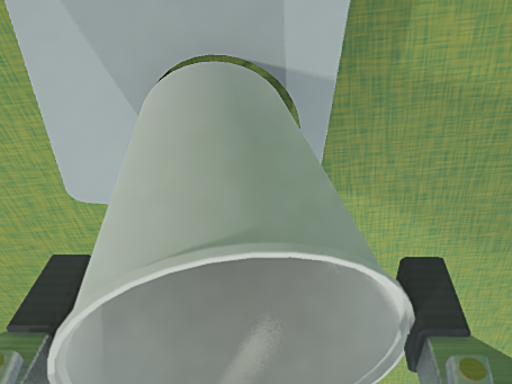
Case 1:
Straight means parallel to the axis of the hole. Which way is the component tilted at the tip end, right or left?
Left

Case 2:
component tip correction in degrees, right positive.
12

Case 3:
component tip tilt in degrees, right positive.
-12

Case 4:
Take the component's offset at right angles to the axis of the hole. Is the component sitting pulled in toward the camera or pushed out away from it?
Pulled in toward the camera, 2.5 mm.

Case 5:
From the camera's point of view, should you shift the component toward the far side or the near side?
The far side

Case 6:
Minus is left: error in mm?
-2.4 mm

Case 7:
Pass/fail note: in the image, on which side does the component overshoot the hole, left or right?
Left
